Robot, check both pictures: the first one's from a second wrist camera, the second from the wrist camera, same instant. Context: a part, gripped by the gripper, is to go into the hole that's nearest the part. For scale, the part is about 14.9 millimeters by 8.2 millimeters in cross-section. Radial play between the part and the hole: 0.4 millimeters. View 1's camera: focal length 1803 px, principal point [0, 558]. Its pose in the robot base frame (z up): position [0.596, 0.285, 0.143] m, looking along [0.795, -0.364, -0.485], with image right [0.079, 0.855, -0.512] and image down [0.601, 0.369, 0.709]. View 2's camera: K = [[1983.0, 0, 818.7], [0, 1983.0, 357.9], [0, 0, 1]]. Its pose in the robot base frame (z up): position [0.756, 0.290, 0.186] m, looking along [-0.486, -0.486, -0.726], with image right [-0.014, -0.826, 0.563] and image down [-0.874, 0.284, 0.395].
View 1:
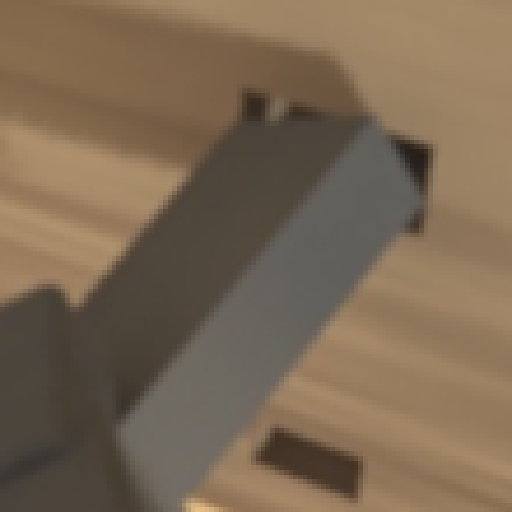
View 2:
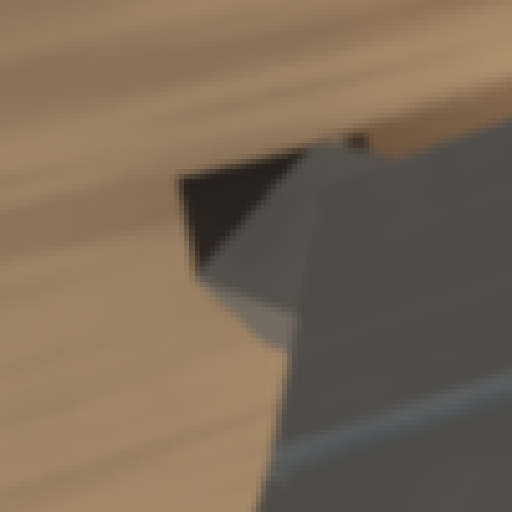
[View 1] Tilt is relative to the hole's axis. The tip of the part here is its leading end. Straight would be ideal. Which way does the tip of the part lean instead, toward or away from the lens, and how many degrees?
Toward the lens, 12°
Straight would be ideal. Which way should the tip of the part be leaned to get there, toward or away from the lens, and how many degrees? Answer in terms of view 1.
Away from the lens, 12°
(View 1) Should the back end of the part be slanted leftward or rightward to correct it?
It should be slanted rightward.
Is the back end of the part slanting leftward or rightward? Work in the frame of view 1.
It slants leftward.
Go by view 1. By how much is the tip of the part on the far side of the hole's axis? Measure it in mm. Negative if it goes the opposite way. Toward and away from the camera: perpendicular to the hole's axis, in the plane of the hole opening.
-2
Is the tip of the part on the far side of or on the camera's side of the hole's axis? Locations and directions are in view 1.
camera's side
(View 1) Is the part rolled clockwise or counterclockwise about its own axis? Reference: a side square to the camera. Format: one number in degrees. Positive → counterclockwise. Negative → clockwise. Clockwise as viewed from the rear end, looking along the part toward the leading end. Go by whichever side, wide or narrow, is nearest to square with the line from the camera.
-33
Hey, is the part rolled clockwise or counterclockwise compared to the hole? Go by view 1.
counterclockwise
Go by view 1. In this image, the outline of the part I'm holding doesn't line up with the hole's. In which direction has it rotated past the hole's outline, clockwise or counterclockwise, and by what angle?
Counterclockwise, 31°.
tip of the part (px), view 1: [330, 156]
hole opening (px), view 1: [332, 163]
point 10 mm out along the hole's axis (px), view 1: [275, 244]
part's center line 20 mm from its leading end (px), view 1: [176, 343]
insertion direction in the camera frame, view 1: [0.51, -0.71, 0.48]
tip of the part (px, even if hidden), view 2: [288, 240]
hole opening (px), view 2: [281, 205]
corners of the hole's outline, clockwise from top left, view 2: [176, 177], [365, 131], [379, 231], [195, 281]
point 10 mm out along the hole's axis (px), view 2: [329, 249]
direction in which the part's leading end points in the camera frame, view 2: [-0.67, -0.20, 0.72]
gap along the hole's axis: 2 mm
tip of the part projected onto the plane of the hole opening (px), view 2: [279, 232]
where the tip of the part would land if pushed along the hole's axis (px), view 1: [340, 141]
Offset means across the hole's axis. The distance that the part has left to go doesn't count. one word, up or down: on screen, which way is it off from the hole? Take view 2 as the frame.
down
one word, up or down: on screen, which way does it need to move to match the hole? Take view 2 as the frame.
up
